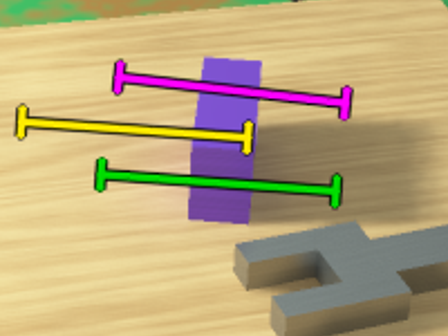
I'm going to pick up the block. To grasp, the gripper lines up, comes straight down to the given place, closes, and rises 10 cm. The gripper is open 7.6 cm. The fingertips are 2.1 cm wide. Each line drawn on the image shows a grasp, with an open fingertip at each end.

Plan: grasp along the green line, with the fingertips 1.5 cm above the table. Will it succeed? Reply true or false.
true
